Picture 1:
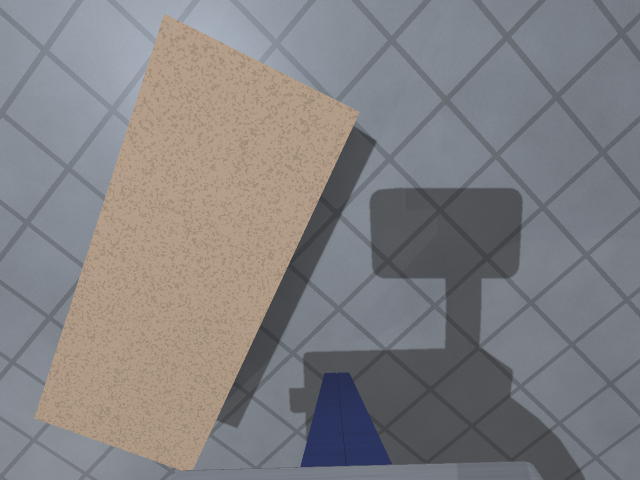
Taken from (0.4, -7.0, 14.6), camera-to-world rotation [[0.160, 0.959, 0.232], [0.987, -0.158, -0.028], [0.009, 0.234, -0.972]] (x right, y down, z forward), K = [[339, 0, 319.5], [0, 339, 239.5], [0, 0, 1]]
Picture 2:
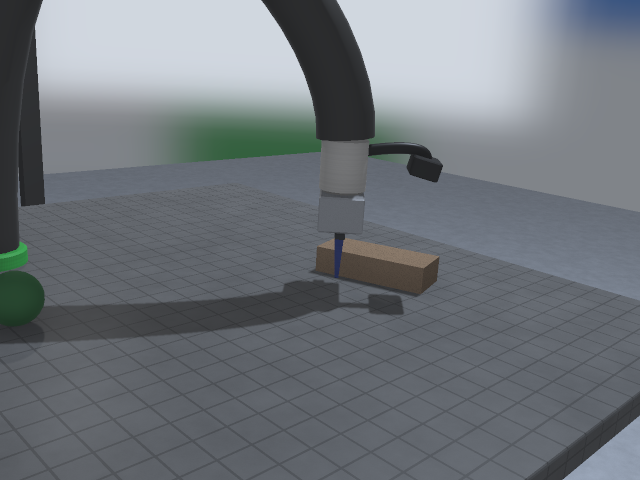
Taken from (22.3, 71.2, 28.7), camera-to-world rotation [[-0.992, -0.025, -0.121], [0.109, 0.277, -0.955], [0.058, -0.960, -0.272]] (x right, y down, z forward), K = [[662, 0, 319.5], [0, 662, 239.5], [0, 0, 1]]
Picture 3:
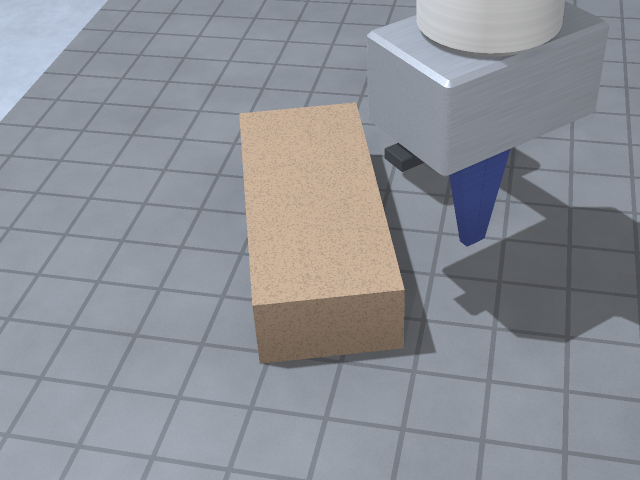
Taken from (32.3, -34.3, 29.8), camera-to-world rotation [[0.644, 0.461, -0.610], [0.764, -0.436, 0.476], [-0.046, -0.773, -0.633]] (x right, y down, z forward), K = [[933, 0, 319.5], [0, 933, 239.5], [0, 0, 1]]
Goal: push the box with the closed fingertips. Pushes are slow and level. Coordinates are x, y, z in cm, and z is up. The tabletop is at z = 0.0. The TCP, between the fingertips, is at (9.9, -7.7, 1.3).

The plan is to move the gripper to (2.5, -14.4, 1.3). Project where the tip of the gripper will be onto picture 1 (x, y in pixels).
(143, 240)

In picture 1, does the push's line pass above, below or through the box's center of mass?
Below it

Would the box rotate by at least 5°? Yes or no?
Yes

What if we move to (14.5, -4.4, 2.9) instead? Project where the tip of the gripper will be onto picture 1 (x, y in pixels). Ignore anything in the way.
(430, 478)

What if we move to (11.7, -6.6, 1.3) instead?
(365, 406)

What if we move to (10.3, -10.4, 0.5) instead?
(279, 381)
